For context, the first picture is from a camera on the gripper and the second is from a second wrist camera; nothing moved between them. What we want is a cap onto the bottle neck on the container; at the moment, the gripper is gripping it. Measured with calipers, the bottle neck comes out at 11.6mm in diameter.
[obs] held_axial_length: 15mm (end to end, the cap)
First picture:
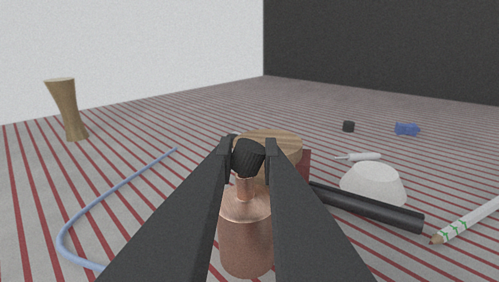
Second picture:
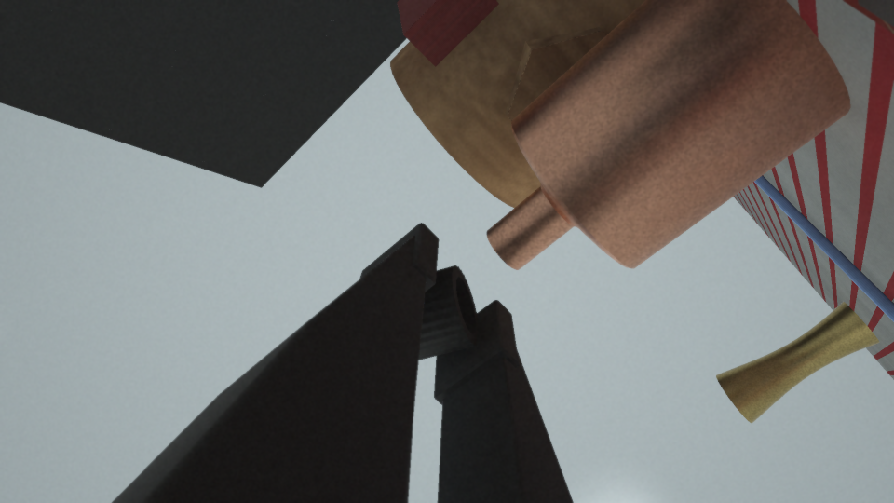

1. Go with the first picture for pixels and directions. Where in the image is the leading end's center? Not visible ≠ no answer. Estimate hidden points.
(242, 167)

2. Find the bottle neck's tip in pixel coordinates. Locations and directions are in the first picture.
(244, 174)

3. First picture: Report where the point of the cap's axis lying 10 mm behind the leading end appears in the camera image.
(249, 153)

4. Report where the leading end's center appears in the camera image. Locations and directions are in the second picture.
(466, 305)

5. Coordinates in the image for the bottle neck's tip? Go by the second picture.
(502, 250)

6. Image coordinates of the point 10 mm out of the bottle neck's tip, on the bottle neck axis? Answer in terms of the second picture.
(470, 276)

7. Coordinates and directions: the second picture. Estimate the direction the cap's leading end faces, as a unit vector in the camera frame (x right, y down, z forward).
[0.94, -0.27, -0.23]

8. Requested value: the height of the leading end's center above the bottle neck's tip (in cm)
1.15 cm

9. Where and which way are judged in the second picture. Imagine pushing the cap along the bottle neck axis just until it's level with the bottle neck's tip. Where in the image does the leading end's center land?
(505, 274)

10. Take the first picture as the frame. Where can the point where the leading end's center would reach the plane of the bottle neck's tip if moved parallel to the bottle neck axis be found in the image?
(243, 184)

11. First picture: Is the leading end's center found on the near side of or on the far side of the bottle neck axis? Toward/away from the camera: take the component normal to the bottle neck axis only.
near side

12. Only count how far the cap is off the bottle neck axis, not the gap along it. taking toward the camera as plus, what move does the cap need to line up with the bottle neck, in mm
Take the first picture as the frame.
-11.1 mm

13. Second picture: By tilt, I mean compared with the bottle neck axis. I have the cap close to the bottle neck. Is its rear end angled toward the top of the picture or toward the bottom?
Top

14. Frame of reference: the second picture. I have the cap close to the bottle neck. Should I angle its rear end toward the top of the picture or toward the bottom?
Bottom
